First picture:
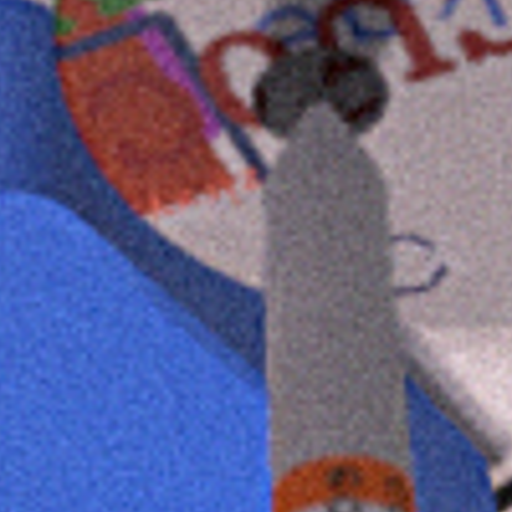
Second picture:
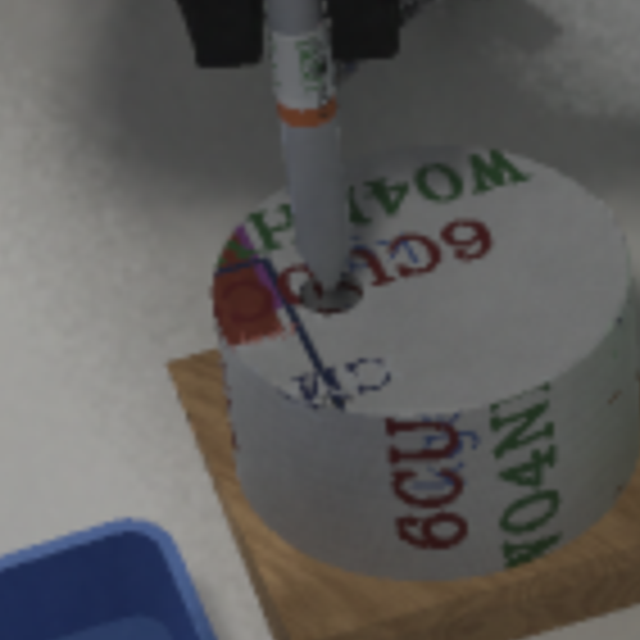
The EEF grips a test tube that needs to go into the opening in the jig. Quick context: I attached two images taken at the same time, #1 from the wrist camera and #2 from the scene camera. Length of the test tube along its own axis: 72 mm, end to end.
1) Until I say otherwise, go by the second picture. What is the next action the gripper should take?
It's lined up and straight, so guide it straight in.
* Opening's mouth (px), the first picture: [320, 98]
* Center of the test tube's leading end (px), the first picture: [320, 114]
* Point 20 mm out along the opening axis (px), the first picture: [332, 291]
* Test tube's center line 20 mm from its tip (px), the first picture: [331, 311]
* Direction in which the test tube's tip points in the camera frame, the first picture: [-0.06, -0.87, 0.49]
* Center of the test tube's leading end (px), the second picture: [329, 284]
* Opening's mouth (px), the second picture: [331, 293]
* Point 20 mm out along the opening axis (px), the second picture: [319, 196]
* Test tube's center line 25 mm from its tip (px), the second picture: [314, 163]
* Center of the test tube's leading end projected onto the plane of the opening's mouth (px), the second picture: [330, 293]
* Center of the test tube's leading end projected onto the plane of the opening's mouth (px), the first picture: [319, 98]
